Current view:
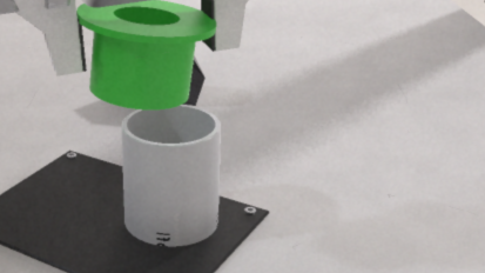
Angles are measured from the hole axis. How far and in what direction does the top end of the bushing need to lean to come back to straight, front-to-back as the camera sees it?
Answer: 2° toward the camera
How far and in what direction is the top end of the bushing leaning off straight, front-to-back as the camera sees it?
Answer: 2° away from the camera
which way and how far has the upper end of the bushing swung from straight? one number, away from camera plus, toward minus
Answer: +2°
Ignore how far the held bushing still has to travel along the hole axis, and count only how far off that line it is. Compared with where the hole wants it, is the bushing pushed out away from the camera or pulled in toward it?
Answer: Pulled in
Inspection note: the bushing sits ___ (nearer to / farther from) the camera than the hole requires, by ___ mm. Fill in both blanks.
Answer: Nearer to, 31.1 mm
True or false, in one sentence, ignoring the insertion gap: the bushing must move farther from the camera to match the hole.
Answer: True, it must move farther from the camera.
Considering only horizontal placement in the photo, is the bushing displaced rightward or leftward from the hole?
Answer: It's displaced leftward.
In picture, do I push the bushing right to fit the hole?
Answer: Yes
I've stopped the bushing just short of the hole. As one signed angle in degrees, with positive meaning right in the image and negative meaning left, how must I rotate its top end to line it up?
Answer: -7°
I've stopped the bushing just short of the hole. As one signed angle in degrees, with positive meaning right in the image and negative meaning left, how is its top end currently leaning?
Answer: 7°
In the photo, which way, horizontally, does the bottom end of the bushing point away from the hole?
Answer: Left
